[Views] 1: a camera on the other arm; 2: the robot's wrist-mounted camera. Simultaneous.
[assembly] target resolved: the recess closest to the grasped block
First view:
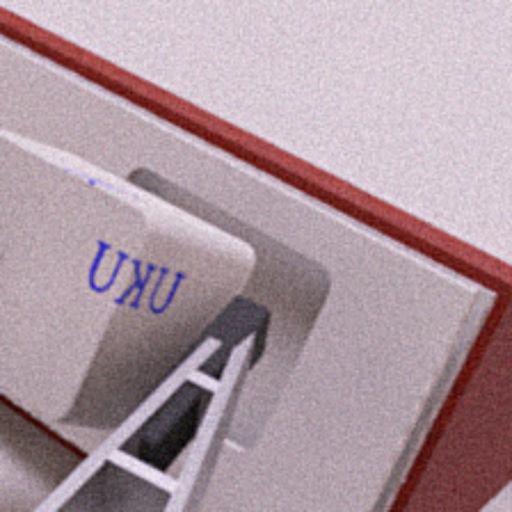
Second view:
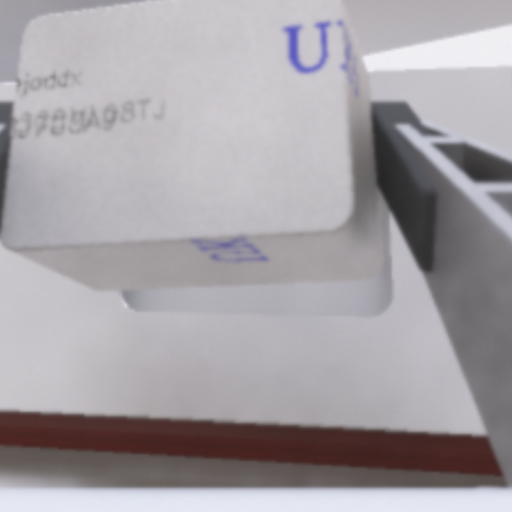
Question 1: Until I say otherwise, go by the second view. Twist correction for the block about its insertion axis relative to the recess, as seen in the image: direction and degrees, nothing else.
clockwise 2.3°

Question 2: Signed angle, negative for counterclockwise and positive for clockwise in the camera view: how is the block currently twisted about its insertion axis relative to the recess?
-2.3°

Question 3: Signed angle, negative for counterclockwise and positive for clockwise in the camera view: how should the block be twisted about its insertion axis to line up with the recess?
2.3°

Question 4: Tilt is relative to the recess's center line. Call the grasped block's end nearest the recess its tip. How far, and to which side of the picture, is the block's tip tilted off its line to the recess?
4.8° to the right

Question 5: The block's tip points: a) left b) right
b

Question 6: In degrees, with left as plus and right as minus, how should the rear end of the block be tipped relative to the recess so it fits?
-4.8°

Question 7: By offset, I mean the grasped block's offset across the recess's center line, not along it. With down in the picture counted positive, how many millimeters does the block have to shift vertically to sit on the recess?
0.9 mm

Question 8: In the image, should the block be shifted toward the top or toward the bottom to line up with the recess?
Toward the bottom

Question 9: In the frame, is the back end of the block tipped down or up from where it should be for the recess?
up

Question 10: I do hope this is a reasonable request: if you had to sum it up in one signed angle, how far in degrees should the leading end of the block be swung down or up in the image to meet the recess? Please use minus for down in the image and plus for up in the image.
+3.8°
